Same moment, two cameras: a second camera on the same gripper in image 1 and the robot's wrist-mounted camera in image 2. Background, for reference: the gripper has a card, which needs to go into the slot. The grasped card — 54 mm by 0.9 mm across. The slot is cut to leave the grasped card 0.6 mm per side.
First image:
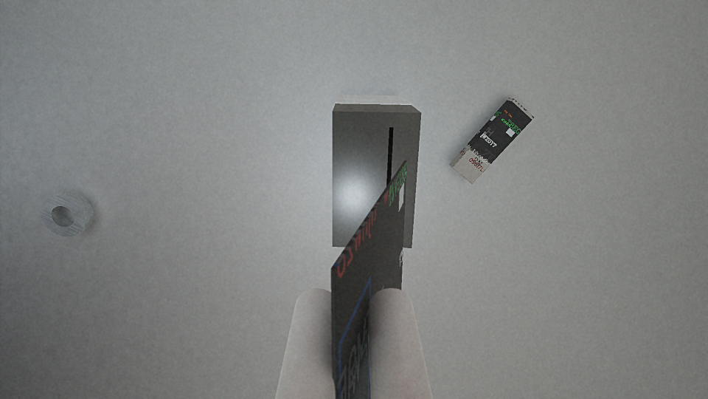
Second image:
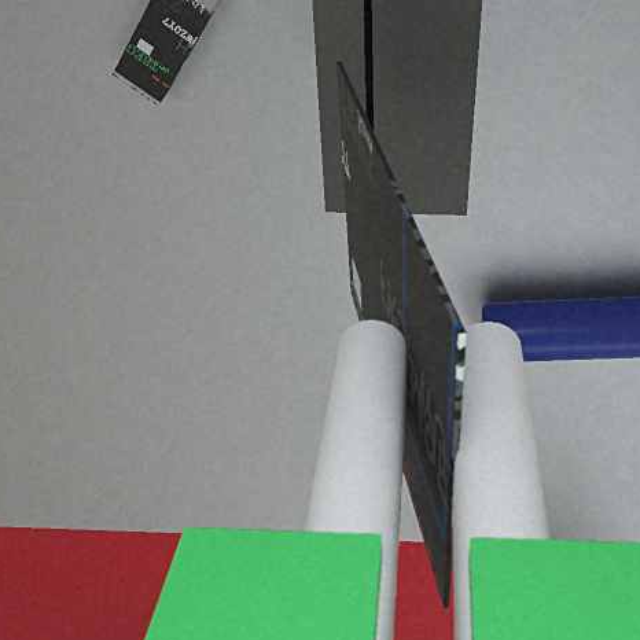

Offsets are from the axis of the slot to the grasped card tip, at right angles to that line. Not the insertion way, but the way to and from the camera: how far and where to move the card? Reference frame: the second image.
2.0 mm farther from the camera
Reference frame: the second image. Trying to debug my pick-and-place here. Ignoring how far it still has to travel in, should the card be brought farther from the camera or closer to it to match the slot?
Farther
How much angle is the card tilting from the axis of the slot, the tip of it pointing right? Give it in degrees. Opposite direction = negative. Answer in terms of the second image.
-14.7
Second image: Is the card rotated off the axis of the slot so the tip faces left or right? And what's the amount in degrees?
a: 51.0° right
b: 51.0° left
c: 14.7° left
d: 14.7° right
c
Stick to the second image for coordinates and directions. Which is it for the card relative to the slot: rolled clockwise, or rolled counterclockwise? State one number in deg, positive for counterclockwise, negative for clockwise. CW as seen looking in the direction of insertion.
1.0
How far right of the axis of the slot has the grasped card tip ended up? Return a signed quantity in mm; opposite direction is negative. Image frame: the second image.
-1.1
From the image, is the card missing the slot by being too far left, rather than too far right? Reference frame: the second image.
Yes
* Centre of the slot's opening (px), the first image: (388, 181)
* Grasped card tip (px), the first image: (402, 230)
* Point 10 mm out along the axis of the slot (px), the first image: (390, 187)
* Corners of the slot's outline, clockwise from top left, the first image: (389, 128), (393, 128), (388, 230), (384, 230)
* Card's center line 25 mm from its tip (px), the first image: (391, 258)
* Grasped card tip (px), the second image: (346, 189)
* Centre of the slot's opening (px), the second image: (369, 99)
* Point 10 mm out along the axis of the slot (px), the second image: (366, 113)
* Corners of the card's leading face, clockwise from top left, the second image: (336, 68), (341, 68), (354, 287), (350, 287)
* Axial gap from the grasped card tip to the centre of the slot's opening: 58.0 mm
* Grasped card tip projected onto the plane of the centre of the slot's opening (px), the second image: (367, 91)
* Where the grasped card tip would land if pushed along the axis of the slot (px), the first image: (389, 185)
